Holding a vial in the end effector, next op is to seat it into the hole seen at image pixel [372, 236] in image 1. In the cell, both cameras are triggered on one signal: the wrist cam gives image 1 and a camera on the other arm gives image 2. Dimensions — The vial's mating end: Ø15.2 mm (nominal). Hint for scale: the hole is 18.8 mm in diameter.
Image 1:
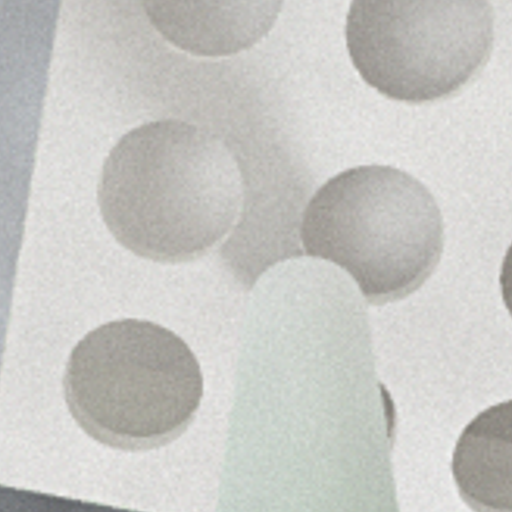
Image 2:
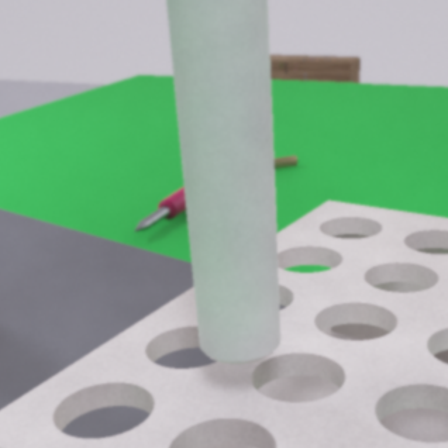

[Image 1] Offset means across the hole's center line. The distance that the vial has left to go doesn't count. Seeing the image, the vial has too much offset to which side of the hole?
The left
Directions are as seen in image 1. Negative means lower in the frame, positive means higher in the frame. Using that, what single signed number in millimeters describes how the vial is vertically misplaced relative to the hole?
-7.6 mm
